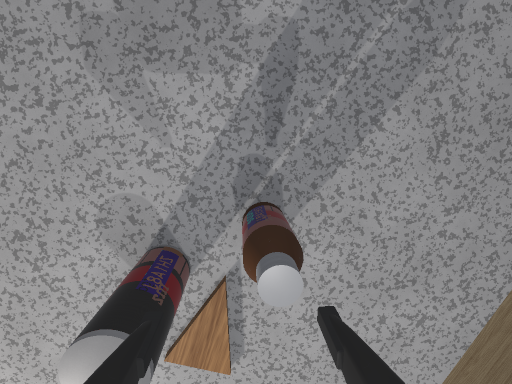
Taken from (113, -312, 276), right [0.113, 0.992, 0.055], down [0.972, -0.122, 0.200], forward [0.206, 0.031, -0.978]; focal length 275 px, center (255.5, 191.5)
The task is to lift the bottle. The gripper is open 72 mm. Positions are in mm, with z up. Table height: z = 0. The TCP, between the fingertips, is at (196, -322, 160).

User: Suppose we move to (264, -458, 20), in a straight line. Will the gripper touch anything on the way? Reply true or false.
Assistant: true

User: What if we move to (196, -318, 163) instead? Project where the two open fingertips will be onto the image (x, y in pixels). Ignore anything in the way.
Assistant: (171, 321) and (327, 316)

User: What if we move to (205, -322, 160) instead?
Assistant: (167, 335) and (318, 329)

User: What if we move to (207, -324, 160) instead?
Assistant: (162, 339) and (313, 333)

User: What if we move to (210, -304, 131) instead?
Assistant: (213, 301) and (334, 297)
